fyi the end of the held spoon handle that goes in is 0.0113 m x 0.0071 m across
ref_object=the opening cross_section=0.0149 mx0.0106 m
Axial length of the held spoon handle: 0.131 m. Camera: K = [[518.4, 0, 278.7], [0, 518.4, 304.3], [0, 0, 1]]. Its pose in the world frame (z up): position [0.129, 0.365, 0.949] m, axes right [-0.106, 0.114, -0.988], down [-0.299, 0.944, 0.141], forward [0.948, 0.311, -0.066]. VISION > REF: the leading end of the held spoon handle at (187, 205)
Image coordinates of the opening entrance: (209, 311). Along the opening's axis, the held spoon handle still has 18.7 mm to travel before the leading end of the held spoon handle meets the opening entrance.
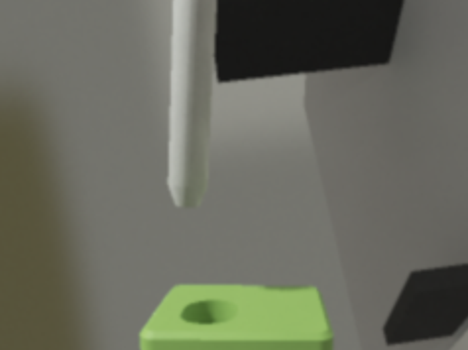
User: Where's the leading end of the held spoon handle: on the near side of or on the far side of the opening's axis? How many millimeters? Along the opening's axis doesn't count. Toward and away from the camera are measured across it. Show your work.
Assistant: Leading end at (187, 205), opening at (209, 311)
Gap along the axis ≈ 18.7 mm
Pushed straight in, it lands at (191, 294)
Its miss has a component of 17.3 px to the far side
Scale that way ≈ 1.45 px/mm
Offset = 17.3 / 1.45 = 11.9 mm
=> 11.9 mm to the far side
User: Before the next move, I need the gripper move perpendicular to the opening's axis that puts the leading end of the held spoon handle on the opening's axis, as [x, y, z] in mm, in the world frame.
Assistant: [-11.7, 0.5, -4.1]
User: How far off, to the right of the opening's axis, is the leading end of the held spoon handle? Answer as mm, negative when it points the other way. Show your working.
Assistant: Leading end at (187, 205), opening at (209, 311)
Gap along the axis ≈ 18.7 mm
Pushed straight in, it lands at (191, 294)
Its miss has a component of 17.5 px left
Scale that way ≈ 4.99 px/mm
Offset = 17.5 / 4.99 = 3.5 mm
=> -3.5
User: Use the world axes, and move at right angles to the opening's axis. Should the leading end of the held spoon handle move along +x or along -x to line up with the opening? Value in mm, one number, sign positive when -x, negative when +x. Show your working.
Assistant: Move right ≈ 3.5 mm, along [0.05, 0.12, -0.99]
Move to the far side ≈ -11.9 mm, along [1.00, -0.01, 0.05]
x: 3.5 × 0.05 + -11.9 × 1.0 = -11.7 mm
=> 11.7
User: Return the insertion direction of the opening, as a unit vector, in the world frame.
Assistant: [0.00, 0.99, 0.12]
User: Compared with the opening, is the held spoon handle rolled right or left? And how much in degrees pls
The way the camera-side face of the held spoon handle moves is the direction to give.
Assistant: 0°
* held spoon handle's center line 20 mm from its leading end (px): (191, 100)
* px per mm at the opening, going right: 5.2
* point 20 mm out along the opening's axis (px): (206, 206)
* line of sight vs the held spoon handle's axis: 85°
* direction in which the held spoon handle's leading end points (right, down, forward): [-0.08, 0.96, 0.26]
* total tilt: 5°
